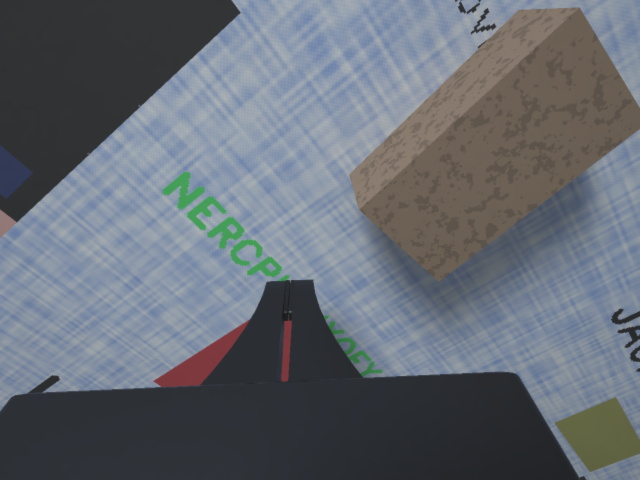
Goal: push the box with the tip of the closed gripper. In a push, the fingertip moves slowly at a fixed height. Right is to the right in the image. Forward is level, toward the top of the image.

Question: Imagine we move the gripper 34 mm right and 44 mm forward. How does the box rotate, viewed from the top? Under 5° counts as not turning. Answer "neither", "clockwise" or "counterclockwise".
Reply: clockwise
